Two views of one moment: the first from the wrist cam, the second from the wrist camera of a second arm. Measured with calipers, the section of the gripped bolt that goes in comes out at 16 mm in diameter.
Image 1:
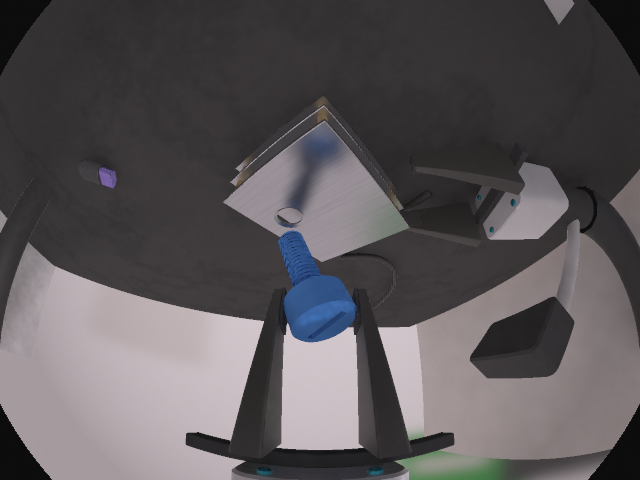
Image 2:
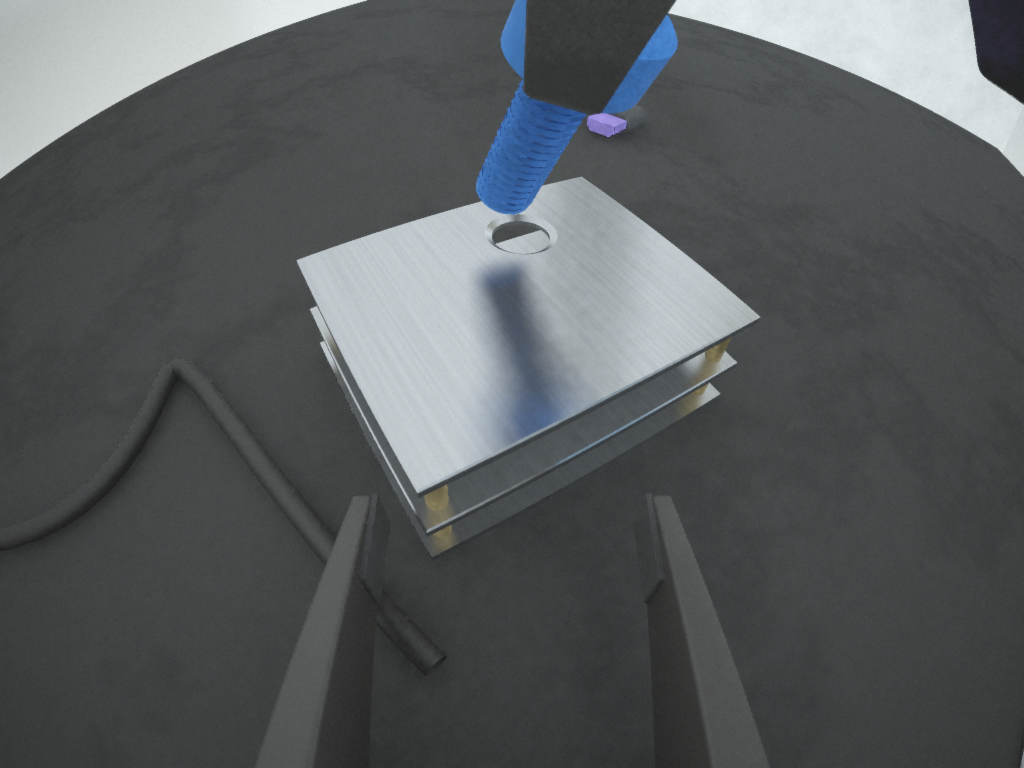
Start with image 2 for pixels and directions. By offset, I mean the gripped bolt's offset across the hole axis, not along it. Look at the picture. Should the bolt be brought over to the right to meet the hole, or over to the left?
right
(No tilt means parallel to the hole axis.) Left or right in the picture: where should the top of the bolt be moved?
Left
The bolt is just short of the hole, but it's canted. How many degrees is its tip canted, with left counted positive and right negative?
+15.8°
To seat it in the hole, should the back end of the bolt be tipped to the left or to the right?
left
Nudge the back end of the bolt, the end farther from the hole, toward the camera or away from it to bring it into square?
Away from it
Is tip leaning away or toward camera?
away
